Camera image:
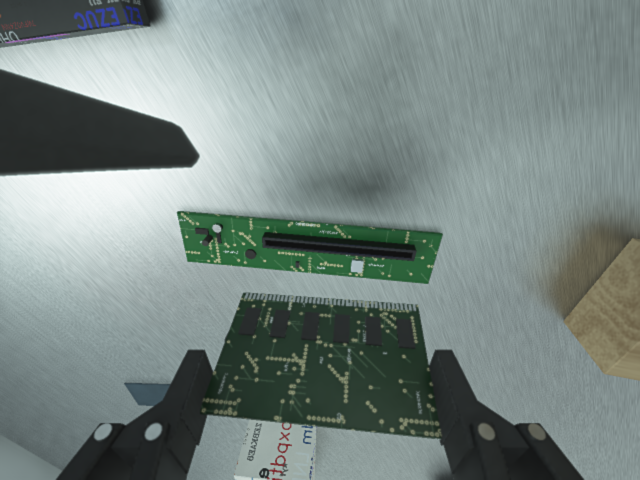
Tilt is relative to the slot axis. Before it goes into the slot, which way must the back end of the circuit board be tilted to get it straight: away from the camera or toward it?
The back end must be tilted 8.8° toward the camera.
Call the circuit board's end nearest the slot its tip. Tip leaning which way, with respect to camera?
Toward the camera.
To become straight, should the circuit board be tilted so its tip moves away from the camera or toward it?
It should be tilted so its tip moves away from the camera.
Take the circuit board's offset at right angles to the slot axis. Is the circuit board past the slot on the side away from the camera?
Yes
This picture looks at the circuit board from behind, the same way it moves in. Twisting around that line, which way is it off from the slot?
Counterclockwise.
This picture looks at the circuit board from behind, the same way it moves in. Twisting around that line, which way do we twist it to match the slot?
Clockwise.
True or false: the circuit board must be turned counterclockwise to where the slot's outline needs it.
False
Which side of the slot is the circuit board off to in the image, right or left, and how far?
Left, 2.6 mm
